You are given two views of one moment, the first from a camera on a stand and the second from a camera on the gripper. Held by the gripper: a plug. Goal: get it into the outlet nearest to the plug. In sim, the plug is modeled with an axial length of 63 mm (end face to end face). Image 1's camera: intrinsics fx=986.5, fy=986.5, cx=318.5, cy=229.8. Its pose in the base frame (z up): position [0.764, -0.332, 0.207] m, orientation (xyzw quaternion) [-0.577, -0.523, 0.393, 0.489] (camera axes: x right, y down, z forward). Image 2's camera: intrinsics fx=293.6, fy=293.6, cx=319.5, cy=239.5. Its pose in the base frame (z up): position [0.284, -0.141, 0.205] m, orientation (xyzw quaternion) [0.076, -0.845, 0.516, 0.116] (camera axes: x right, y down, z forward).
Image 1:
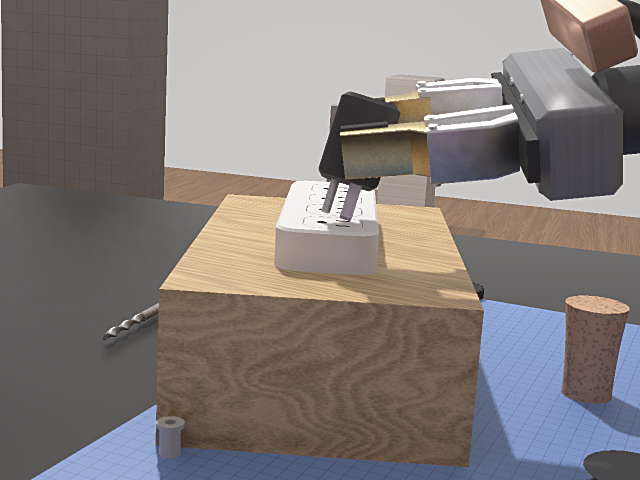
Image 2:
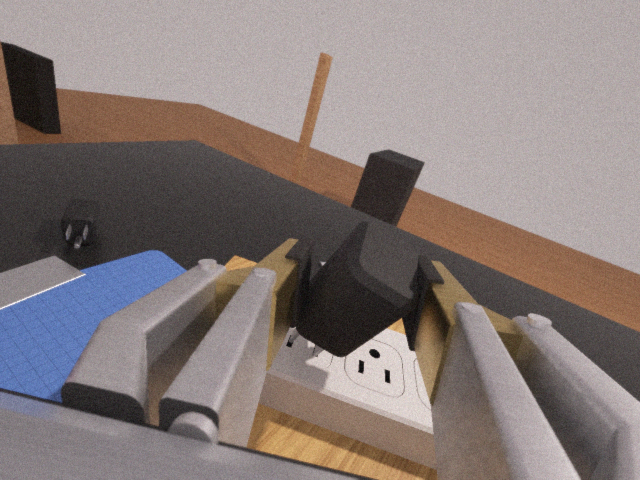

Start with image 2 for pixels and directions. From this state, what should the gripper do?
Tilt the plug's rear end 16° to the left and 14° further from the camera, pivoting on its lower end. Shift the plug 1.4 mm further from the camera. Then slide it straight in.
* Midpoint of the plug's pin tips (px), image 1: (335, 215)
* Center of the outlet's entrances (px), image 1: (332, 222)
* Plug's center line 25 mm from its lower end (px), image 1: (350, 170)
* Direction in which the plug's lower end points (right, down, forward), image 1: [-0.30, 0.95, -0.06]
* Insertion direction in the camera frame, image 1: [-0.06, 0.98, 0.21]
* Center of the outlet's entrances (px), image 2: (306, 338)
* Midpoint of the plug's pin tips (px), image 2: (307, 334)
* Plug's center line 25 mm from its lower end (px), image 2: (333, 309)
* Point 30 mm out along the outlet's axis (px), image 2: (323, 289)
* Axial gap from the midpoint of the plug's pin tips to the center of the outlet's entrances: 3.8 mm
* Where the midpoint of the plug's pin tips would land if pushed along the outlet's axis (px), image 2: (305, 340)
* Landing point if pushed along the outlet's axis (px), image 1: (335, 223)

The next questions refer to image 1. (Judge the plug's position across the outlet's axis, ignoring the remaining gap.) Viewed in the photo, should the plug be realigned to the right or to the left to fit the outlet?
Left

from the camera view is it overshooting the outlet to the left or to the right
to the right
